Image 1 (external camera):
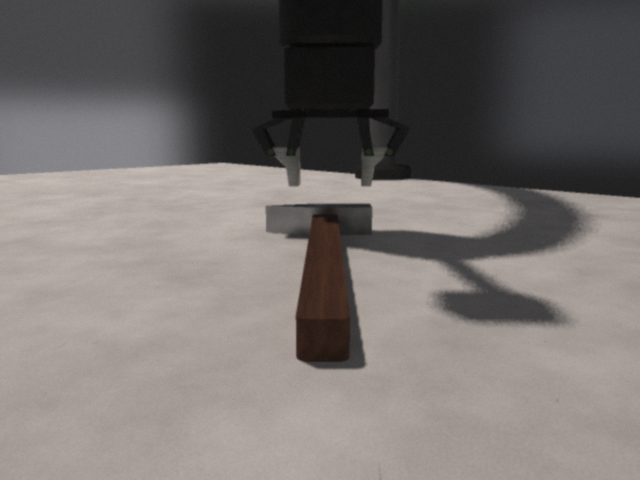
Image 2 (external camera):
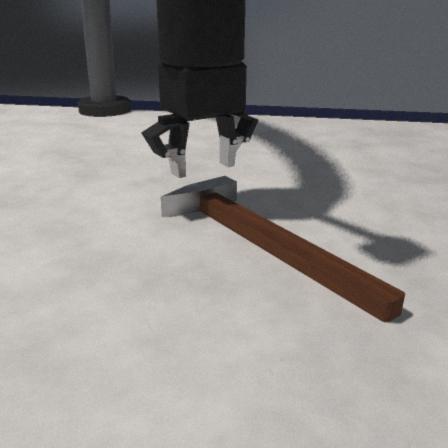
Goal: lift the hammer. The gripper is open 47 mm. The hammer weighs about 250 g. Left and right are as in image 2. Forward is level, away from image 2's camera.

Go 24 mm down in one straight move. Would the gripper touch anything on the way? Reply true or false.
true
